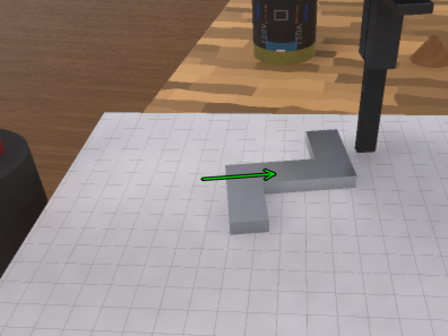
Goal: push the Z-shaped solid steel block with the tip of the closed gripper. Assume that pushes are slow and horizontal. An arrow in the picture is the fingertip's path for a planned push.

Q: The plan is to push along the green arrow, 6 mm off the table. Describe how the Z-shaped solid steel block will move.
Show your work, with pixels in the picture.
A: The push goes from [202, 179] to [274, 173].
In the picture, it goes mostly right.
The center of mass is at [289, 176].
The push's line passes through the center of mass.
Pushing right, through the center of mass, slides it with almost no turn.
Answer: It slides along with almost no turn.
